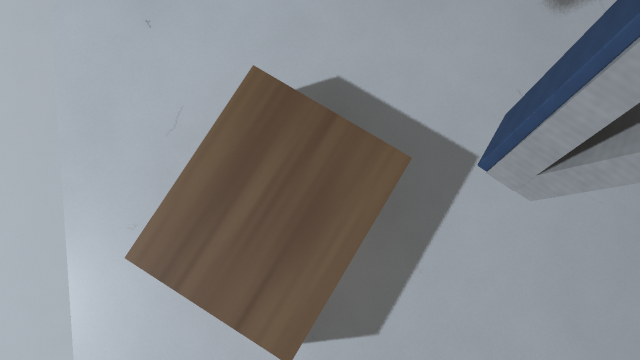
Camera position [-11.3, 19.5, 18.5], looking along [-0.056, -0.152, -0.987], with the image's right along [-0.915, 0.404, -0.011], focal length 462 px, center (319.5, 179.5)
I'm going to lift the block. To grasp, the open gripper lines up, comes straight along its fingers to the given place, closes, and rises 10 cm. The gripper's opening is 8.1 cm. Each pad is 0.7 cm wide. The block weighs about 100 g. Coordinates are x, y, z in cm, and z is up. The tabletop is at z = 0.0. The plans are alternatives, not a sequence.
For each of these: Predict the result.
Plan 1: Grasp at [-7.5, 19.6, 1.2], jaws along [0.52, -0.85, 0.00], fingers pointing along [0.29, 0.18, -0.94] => It's held firmly, and lifts cleanly.
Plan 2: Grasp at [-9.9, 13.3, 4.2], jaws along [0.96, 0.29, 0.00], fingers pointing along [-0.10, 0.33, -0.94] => The fingers miss it, and close on air.
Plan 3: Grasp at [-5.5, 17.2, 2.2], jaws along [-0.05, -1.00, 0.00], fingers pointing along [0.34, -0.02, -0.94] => It slips out as the fingers close.
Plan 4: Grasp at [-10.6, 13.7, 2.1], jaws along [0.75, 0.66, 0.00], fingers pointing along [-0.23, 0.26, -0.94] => A finger hits the block on the way in.
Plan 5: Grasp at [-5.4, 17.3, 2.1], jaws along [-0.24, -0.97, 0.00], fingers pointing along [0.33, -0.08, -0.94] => It slips out as the fingers close.
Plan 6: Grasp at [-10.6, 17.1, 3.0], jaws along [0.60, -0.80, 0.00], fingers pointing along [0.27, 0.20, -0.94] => It's held firmly, and lifts cleanly.
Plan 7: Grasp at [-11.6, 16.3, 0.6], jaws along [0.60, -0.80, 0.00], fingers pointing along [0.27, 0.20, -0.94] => It's held firmly, and lifts cleanly.
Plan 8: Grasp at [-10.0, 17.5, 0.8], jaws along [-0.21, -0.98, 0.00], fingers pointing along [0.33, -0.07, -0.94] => A finger hits the block on the way in.
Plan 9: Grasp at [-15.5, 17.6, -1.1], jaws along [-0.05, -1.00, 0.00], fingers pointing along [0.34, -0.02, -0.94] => A finger hits the table on the way in.
